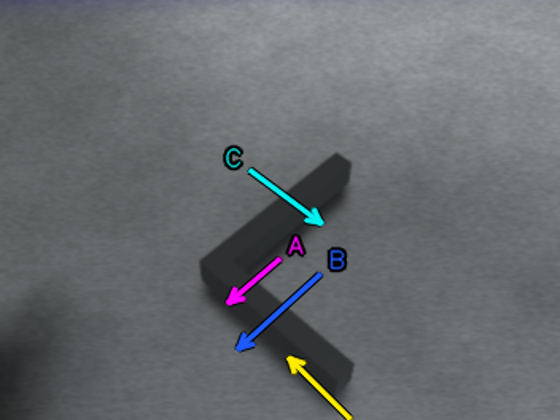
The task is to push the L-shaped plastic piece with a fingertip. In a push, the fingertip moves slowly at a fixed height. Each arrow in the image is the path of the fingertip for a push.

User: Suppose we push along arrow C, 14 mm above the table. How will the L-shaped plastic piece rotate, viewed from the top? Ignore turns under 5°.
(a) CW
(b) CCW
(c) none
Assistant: a

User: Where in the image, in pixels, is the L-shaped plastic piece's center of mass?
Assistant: [280, 261]

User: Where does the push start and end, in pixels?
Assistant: From [250, 170] to [320, 222]
